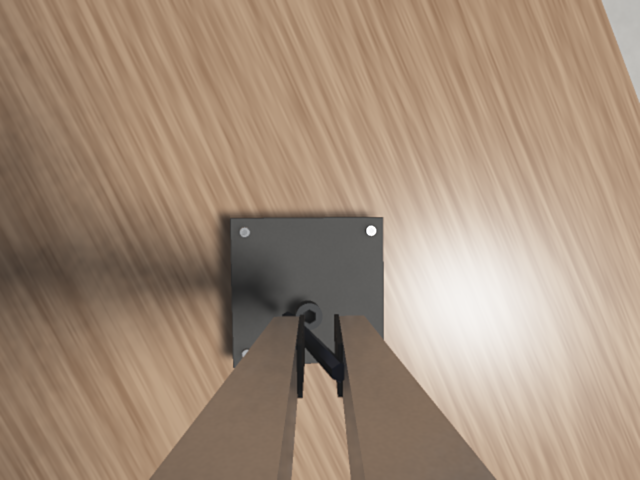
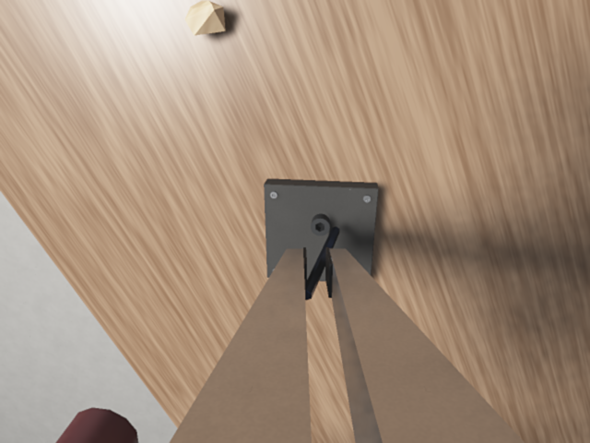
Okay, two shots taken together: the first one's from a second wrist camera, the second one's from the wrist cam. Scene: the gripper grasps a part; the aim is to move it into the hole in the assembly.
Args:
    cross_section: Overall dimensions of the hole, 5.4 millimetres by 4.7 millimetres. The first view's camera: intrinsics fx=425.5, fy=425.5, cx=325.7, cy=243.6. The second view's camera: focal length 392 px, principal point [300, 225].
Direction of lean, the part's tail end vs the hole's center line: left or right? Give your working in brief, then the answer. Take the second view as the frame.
Leading end at [335, 230]
50 mm back along its center line: [313, 279]
If it were straight, that would be at [332, 281]
The difference has a component of 18.6 px left
At about 2.46 px/mm, that's 18.6 / 2.46 = 7.6 mm
Its tail end leans asin(7.6 / 50) = 9° that way, so its leading end points right
Answer: Left
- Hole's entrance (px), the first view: [309, 316]
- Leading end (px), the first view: [287, 317]
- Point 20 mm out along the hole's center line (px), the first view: [315, 329]
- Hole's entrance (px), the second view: [320, 227]
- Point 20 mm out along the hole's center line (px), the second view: [317, 244]
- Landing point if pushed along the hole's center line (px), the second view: [336, 228]
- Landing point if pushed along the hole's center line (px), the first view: [287, 316]
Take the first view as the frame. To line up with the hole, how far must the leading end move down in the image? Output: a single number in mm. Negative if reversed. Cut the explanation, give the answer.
+0.4
